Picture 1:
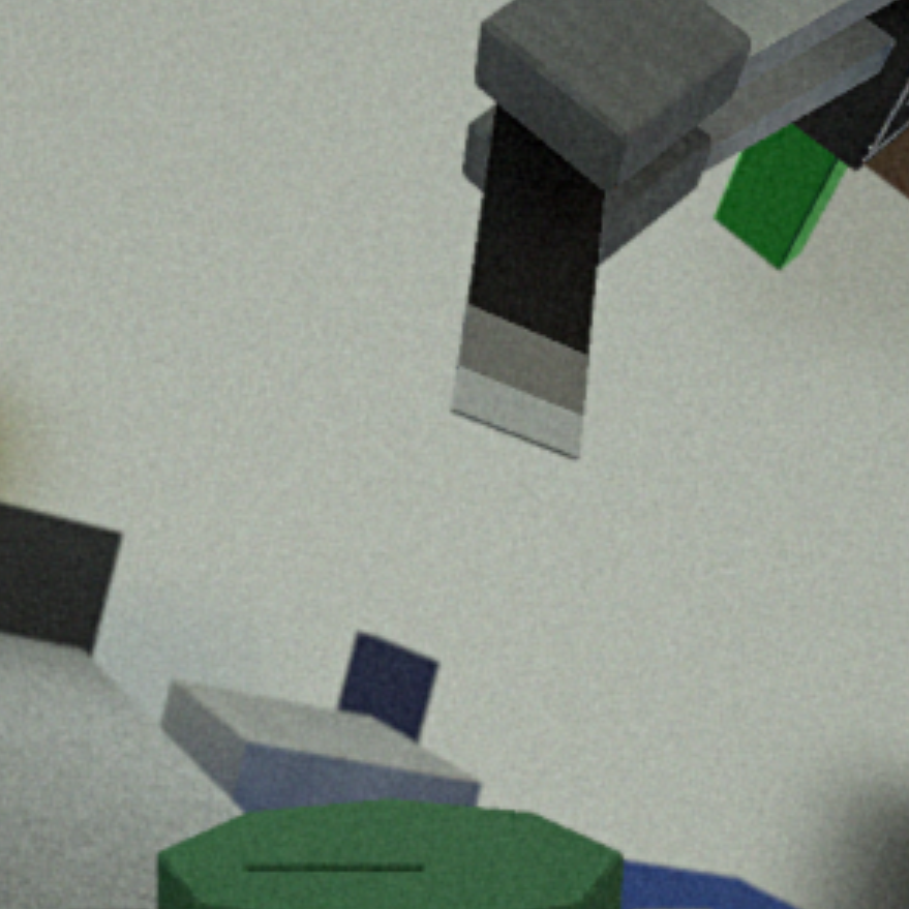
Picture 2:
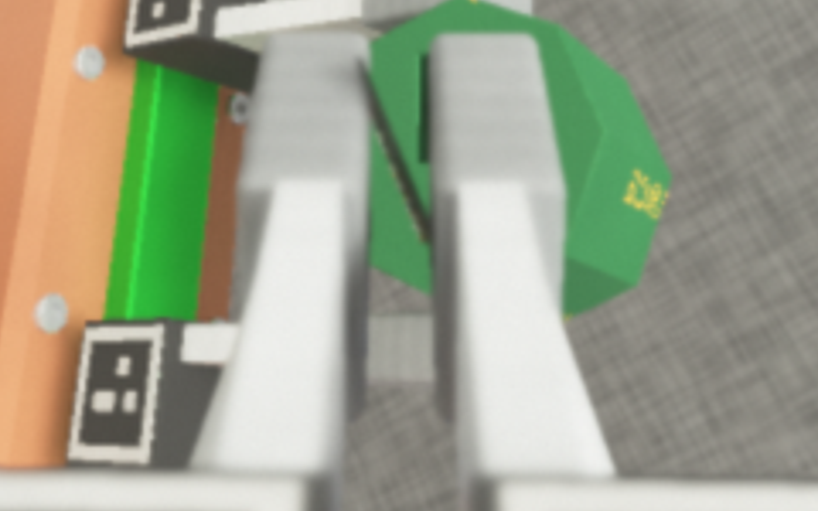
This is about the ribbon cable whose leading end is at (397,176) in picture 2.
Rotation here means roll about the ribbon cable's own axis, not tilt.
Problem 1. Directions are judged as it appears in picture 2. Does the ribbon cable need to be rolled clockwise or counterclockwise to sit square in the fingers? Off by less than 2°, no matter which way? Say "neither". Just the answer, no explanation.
Clockwise
